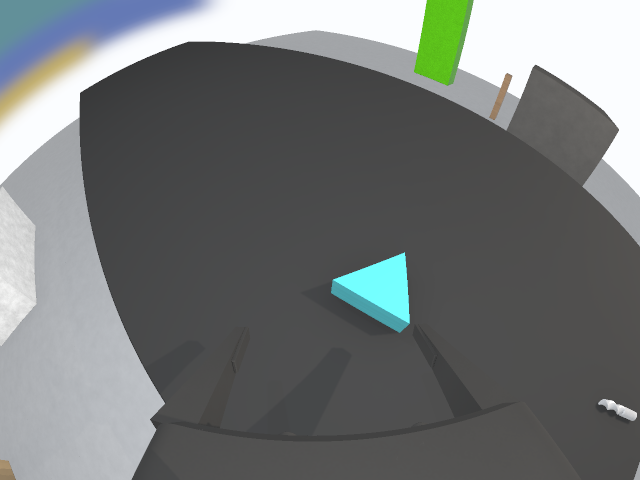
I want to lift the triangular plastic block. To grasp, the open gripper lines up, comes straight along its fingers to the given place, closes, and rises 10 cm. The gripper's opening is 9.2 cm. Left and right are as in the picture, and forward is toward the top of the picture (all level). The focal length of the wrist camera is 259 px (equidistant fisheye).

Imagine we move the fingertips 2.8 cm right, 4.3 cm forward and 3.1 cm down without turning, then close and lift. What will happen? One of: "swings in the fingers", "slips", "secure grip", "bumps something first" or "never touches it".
secure grip

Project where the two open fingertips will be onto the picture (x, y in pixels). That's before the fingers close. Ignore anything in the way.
(303, 287) and (424, 284)

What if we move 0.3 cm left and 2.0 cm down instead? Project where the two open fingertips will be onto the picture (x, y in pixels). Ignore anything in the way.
(251, 340) and (398, 338)

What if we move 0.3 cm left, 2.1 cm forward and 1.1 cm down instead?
(252, 304) and (398, 303)

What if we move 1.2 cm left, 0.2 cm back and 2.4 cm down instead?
(240, 343) and (383, 343)
